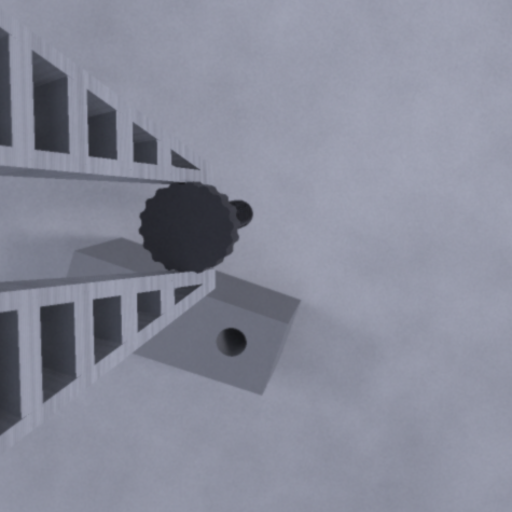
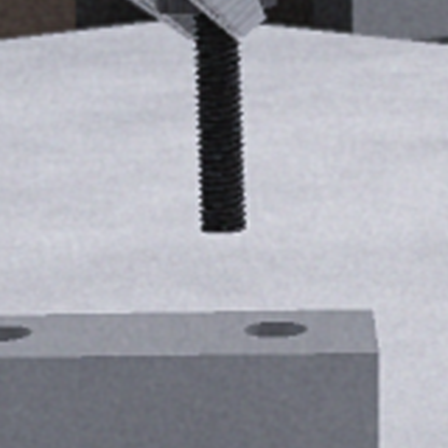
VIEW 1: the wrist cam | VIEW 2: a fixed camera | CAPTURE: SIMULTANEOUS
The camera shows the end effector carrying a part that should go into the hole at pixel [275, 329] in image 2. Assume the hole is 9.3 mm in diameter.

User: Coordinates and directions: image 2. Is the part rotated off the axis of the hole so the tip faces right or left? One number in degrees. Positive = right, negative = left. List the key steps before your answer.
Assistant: Tip at (223, 229)
30 mm back along its center line: (217, 48)
If it were straight, that would be at (219, 48)
The difference has a component of 2.0 px left
At about 6.25 px/mm, that's 2.0 / 6.25 = 0.3 mm
Its tail end leans asin(0.3 / 30) = 1° that way, so its tip points right
So: 1
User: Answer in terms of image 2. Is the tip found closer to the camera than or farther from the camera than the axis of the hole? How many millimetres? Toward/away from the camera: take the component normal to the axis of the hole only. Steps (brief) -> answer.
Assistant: Image 2: tip at (223, 229), hole at (275, 329)
Image 1: tip at (239, 213), hole at (231, 342)
Let g be the gap along the axis, d the offset away from image 2's camera, and s the offset to the right in image 2
s ≈ -7.7 mm
In image 2 it looks 16.8 mm out along the axis: 0.97 g + 0.26 d = 16.8
In image 1 it looks -29.3 mm out along the axis: 0.41 g - 0.86 d - 0.31 s = -29.3
Solving: g = 6.6 mm, d = 40.0 mm
So: Farther, 40.0 mm
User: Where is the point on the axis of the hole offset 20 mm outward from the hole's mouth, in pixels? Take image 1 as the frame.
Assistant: (211, 367)
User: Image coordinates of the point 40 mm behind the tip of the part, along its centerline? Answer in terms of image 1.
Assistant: (189, 227)
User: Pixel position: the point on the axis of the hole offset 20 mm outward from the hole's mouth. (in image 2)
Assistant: (273, 196)
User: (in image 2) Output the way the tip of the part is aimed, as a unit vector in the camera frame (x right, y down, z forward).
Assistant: [0.08, 0.97, 0.25]
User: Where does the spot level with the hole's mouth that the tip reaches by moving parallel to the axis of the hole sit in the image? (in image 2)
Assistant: (224, 269)
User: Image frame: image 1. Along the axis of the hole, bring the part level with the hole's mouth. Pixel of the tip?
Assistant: (245, 211)
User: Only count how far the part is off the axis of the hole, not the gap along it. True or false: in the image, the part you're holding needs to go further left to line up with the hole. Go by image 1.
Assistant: True
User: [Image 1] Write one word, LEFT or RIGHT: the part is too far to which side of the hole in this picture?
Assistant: RIGHT
